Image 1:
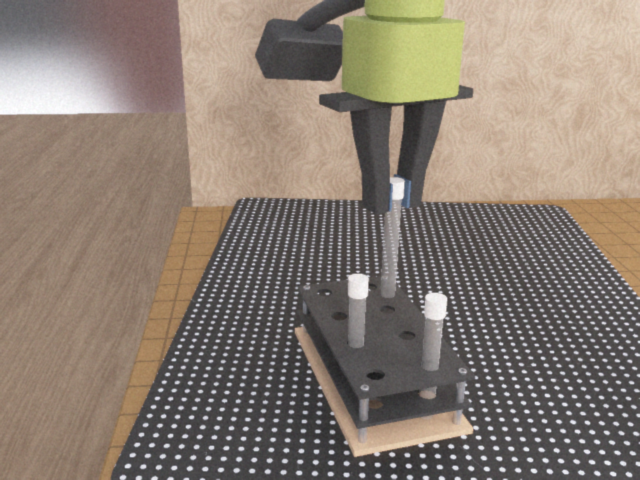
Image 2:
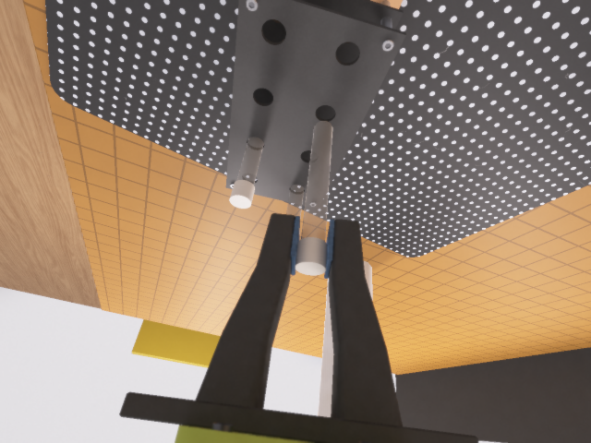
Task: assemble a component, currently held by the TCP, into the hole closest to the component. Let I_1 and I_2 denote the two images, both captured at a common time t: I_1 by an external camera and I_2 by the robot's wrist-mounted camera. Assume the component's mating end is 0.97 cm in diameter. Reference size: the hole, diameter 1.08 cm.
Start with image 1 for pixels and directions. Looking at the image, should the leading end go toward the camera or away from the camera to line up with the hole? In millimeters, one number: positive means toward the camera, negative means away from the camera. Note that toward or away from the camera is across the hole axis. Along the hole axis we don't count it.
-0.2
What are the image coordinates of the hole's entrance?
[387, 309]
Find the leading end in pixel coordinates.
[387, 295]
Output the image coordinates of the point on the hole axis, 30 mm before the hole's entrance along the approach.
[389, 269]
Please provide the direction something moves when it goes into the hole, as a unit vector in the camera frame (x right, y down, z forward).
[-0.01, 0.92, 0.40]
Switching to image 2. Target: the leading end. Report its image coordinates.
[323, 127]
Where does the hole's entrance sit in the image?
[325, 113]
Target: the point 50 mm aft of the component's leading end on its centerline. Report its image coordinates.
[316, 206]
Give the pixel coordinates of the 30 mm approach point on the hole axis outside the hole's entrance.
[321, 154]
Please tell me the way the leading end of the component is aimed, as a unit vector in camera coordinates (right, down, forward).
[0.11, -0.83, 0.55]
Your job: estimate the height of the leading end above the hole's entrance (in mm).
11.0 mm
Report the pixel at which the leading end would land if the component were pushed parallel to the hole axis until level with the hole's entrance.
[324, 113]
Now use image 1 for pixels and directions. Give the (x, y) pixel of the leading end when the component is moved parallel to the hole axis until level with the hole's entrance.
[386, 309]
